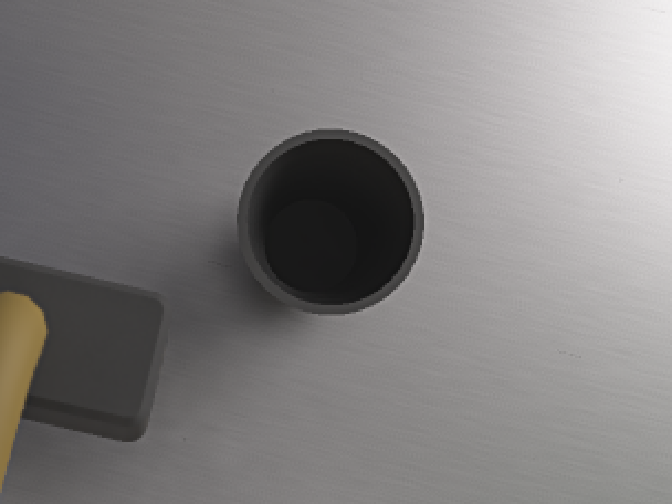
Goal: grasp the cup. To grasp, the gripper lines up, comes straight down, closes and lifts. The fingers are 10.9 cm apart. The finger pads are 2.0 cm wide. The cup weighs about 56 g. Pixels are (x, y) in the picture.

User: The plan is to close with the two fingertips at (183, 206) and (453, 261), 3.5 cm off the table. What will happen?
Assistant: It's held firmly, and lifts cleanly.
